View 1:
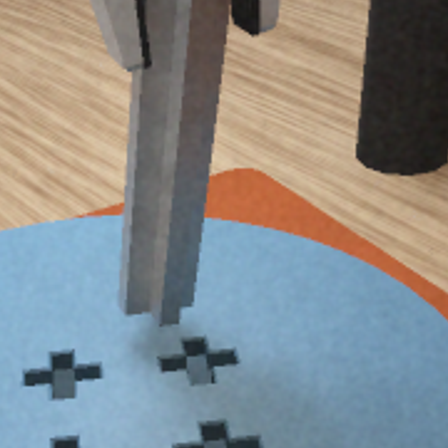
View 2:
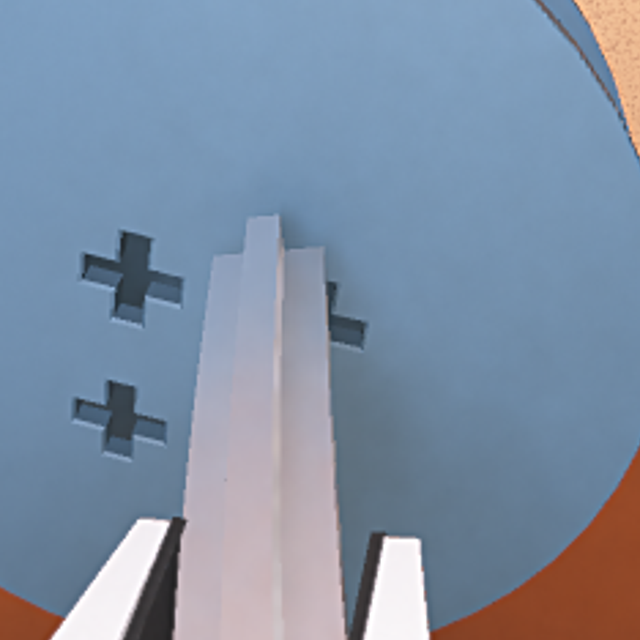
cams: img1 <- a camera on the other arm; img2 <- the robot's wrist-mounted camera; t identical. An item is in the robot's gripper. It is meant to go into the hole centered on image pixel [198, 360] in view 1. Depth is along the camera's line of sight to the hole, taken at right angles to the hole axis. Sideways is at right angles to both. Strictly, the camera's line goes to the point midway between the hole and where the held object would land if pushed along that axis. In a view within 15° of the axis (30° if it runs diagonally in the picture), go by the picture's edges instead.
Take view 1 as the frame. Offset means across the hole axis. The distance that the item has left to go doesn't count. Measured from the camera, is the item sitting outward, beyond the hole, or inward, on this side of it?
Outward
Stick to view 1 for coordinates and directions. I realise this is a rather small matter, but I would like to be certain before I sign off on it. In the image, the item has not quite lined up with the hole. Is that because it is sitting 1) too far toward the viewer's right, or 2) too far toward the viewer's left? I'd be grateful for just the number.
2
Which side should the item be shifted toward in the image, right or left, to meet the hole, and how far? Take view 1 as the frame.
Right, 12.2 mm
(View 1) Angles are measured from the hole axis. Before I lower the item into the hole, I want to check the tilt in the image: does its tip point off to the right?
No
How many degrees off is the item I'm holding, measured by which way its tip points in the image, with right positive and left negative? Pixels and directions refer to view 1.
-8°
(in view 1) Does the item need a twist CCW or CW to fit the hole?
It needs a 16° twist CW.
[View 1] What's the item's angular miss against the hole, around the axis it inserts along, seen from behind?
16 degrees counterclockwise
